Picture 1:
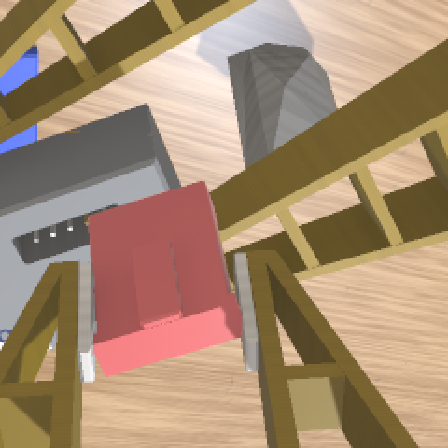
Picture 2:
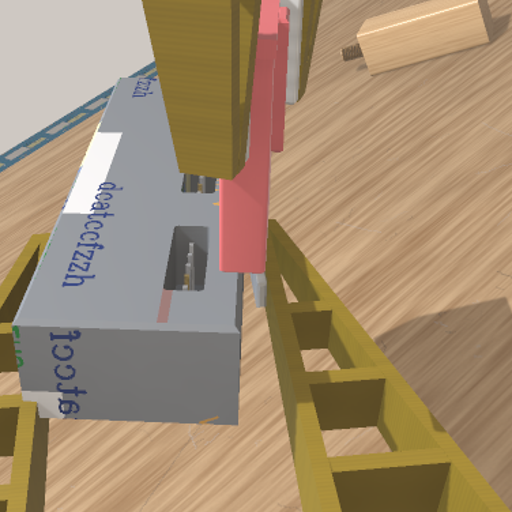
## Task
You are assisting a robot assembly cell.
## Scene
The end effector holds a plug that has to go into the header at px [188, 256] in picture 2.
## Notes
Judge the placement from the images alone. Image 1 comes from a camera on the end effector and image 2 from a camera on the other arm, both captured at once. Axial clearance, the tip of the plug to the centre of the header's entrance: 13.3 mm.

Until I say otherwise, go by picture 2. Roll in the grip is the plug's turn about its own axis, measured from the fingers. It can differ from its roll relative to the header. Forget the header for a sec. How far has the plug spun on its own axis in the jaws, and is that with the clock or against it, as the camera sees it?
15 degrees against the clock
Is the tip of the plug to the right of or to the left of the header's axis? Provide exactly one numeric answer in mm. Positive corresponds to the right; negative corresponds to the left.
7.9
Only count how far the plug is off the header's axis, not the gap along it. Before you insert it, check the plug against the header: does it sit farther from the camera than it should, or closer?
Closer
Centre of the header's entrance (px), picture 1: (70, 234)
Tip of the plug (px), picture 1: (151, 211)
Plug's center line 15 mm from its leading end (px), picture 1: (160, 274)
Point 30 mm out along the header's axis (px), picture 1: (77, 360)
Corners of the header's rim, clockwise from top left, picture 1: (10, 238), (117, 202), (130, 230), (25, 265)
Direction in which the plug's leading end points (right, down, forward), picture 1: [-0.12, -0.64, 0.76]
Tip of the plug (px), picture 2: (245, 235)
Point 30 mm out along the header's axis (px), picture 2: (185, 66)
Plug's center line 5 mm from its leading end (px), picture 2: (246, 200)
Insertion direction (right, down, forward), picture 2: [0.00, 0.86, 0.51]
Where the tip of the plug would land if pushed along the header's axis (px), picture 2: (243, 320)
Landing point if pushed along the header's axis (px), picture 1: (143, 161)
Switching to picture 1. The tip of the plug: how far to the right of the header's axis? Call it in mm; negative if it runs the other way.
12.7
